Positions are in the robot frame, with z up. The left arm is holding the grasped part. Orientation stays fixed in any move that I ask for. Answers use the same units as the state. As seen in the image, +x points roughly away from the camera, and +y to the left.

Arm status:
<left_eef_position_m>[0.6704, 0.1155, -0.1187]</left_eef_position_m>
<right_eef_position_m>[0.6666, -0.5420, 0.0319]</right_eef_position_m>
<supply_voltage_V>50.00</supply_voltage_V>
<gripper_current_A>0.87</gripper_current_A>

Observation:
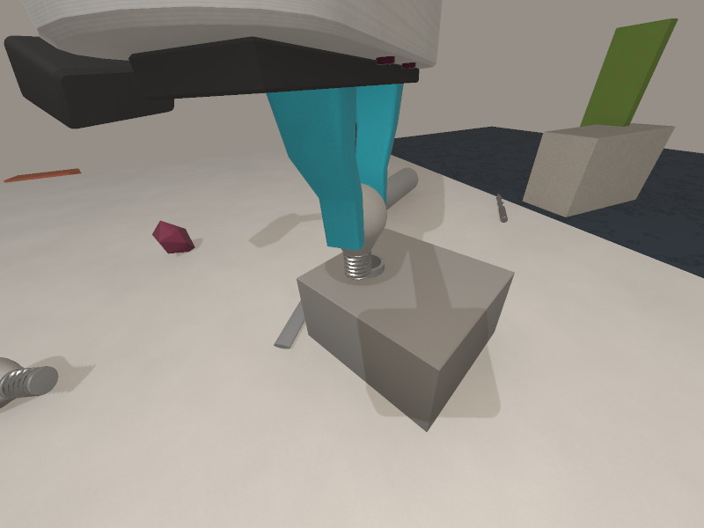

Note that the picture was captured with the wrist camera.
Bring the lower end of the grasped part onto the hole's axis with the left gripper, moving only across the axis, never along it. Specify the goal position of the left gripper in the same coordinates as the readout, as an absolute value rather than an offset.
[0.6806, 0.1110, -0.1187]
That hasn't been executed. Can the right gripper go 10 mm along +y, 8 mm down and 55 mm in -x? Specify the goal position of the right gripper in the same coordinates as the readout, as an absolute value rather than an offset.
[0.6116, -0.5320, 0.0239]
